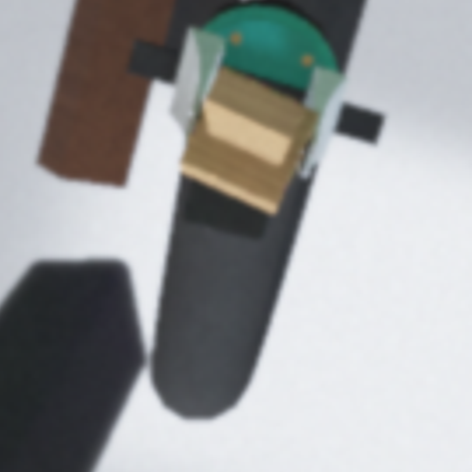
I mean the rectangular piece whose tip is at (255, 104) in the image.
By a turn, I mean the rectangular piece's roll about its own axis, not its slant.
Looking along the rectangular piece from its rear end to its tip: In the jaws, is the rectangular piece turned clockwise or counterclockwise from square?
Counterclockwise
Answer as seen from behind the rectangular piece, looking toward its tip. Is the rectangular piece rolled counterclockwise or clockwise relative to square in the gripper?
Counterclockwise
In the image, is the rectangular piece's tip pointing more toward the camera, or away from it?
Toward
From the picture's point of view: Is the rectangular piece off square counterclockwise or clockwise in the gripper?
Clockwise
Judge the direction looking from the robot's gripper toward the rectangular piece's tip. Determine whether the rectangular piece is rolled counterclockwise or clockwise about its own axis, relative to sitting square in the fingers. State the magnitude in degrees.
Counterclockwise, 10 deg
